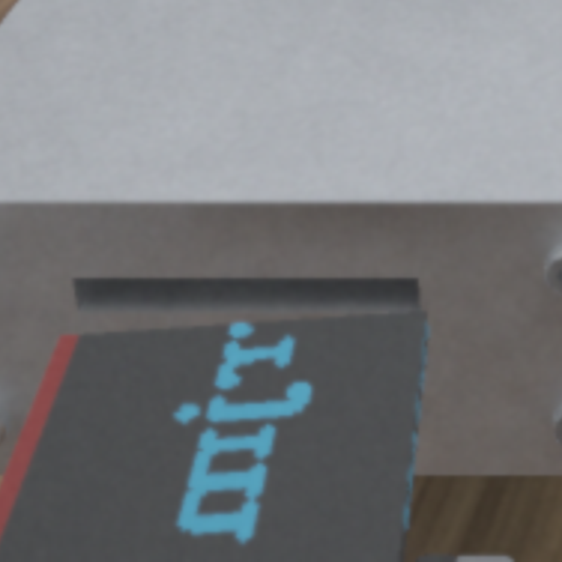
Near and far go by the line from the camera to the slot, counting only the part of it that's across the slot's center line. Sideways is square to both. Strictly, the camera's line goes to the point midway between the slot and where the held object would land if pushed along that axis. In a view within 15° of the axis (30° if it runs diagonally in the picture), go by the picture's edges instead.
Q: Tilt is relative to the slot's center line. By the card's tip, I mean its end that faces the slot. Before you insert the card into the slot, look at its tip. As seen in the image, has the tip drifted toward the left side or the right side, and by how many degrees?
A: The left side, 5.2 degrees

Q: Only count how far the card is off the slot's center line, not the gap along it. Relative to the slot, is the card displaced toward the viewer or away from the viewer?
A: Toward the viewer

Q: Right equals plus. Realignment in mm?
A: -1.0 mm
